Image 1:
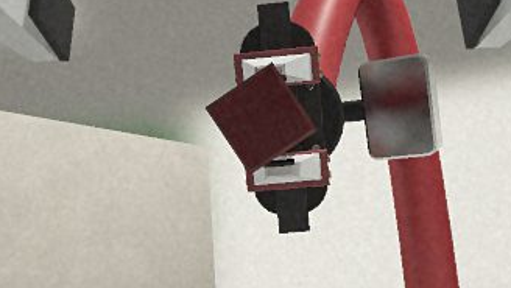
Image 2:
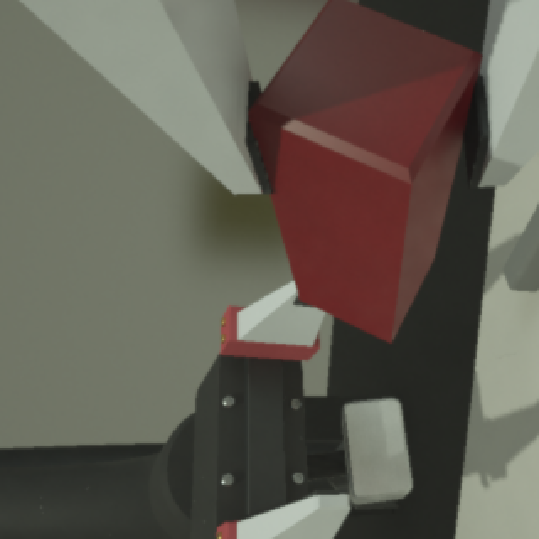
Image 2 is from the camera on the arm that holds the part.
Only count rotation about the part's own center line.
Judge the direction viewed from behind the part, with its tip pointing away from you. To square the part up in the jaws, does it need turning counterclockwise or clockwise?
Counterclockwise
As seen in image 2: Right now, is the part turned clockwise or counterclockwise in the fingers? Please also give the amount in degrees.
28° clockwise
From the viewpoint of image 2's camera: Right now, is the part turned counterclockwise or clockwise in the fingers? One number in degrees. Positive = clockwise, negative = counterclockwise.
28
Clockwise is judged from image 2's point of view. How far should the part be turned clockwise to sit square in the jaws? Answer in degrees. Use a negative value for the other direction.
-28
